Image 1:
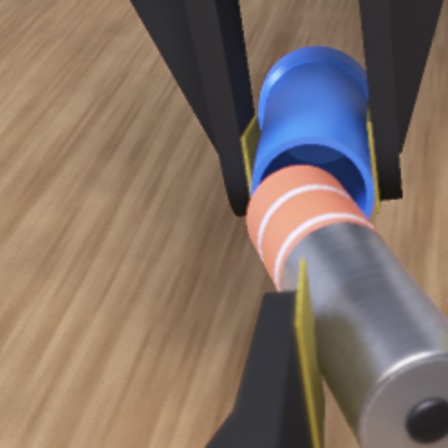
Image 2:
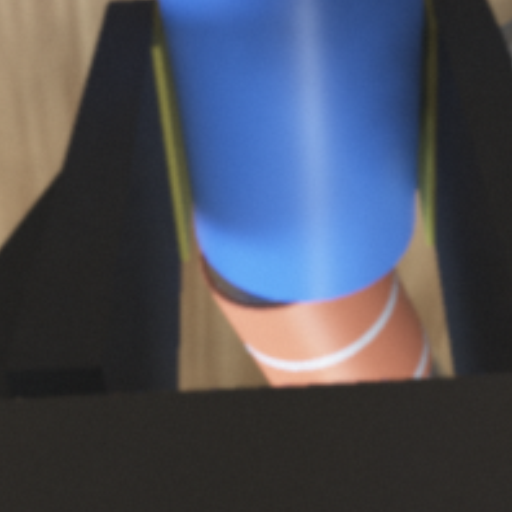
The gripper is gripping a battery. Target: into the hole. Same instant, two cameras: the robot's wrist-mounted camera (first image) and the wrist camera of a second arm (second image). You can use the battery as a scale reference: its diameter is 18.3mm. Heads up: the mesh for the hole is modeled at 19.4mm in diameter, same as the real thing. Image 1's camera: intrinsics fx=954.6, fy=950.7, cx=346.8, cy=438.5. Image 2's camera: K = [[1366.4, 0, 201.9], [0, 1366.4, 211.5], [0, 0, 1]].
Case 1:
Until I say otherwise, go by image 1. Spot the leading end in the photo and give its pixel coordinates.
(297, 215)

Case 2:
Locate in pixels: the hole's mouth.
(312, 196)

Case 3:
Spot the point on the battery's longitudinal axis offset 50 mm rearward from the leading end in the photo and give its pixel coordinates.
(389, 357)

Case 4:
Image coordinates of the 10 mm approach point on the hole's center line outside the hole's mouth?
(310, 221)

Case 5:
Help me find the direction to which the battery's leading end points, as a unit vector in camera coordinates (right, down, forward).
[-0.29, -0.56, 0.78]

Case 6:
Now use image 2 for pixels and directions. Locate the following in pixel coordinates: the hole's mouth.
(304, 213)

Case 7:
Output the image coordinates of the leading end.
(280, 235)

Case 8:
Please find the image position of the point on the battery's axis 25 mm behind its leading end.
(354, 365)

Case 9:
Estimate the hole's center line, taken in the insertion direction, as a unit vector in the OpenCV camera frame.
[-0.10, -0.64, -0.76]

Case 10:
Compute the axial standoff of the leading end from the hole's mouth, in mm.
4.7 mm

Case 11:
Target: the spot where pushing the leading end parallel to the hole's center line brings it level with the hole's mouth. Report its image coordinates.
(277, 206)

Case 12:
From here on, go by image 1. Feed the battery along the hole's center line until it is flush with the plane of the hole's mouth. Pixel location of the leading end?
(298, 204)

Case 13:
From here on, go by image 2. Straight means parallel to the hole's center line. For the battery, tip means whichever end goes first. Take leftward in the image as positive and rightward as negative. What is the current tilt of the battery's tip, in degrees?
17°

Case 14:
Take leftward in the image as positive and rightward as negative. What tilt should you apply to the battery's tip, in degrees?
-17°

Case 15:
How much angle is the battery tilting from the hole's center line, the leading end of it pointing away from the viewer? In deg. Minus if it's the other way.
1

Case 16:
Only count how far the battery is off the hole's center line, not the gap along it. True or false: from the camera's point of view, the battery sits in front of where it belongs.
False

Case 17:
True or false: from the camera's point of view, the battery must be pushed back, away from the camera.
False

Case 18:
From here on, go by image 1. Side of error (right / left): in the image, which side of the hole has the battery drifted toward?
Left

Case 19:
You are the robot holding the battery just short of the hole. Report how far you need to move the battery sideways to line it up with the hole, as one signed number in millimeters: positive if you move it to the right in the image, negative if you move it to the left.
+2.3 mm
